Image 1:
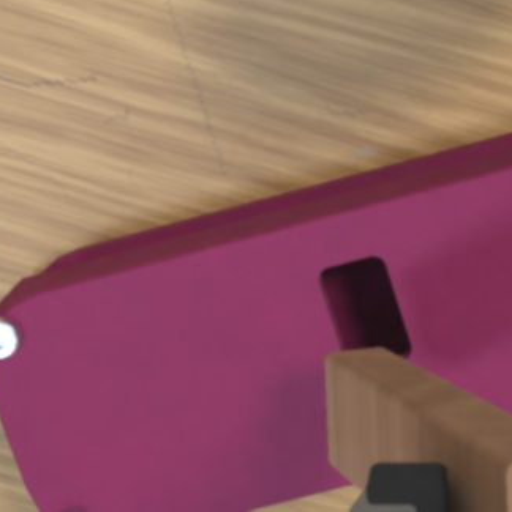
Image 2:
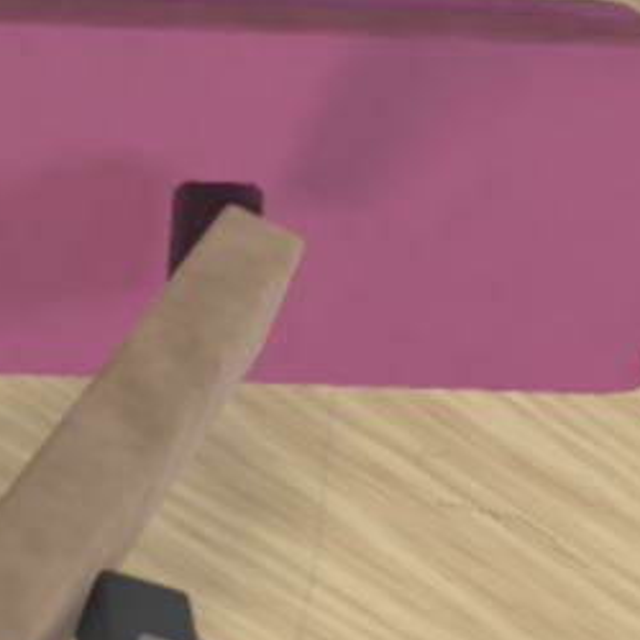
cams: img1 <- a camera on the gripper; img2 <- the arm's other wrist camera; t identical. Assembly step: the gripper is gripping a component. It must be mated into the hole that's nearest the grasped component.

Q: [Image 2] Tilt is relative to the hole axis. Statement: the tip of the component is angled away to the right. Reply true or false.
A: true
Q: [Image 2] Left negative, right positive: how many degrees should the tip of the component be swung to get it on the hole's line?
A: -25.7°
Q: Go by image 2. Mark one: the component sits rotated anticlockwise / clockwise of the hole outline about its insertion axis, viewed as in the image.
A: clockwise
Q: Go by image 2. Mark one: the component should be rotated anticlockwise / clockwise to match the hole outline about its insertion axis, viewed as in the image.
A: anticlockwise
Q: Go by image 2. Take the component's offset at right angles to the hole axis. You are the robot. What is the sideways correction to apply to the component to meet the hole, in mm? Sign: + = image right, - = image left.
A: -2.2 mm
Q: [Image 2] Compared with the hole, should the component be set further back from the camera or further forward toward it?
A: Further back
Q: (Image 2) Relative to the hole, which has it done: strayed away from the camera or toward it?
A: toward
